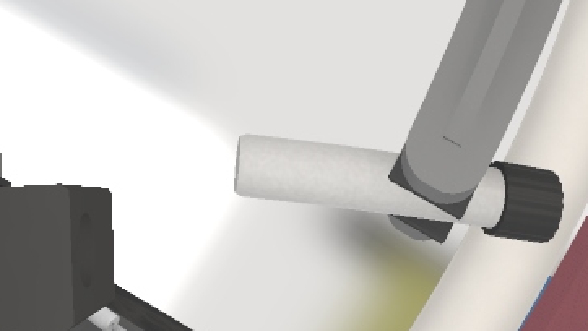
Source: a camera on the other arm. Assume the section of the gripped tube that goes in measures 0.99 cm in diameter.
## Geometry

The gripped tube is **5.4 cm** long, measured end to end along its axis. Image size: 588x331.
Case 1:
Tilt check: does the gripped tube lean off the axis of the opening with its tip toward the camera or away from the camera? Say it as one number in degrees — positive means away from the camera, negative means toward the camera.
-6

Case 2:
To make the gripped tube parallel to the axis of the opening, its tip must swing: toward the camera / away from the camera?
Away

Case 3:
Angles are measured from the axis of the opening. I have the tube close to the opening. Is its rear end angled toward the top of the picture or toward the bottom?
Bottom

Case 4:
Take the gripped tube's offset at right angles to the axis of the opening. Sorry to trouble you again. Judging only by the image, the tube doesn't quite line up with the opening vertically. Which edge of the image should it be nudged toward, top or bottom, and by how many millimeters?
Bottom, 13 mm

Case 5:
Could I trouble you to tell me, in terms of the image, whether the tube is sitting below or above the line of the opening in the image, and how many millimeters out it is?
Above, 13 mm
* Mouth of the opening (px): (86, 250)
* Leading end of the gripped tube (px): (237, 164)
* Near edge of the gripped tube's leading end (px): (239, 163)
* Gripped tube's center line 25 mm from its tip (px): (390, 182)
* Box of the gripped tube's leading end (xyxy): [234, 136, 240, 192]
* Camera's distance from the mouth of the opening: 11.7 cm
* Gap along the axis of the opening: 25 mm
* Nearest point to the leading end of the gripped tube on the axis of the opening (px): (239, 248)
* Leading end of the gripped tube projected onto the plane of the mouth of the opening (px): (83, 169)
